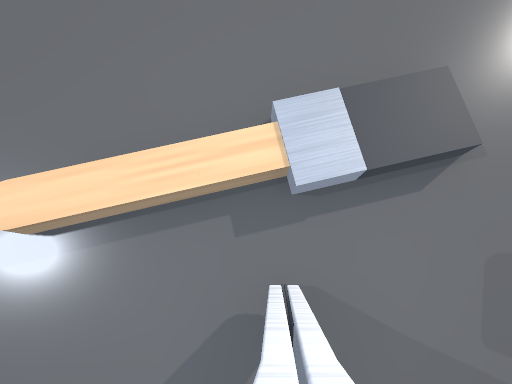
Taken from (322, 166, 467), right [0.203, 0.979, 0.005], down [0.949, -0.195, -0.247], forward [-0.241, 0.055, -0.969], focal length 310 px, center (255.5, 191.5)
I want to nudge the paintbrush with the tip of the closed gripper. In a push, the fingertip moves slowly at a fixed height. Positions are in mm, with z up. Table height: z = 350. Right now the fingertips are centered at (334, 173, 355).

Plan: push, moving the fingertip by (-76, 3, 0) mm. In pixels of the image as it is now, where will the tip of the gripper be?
(248, 105)

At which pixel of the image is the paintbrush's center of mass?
(269, 152)

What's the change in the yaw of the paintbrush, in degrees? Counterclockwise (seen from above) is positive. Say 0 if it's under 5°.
-23
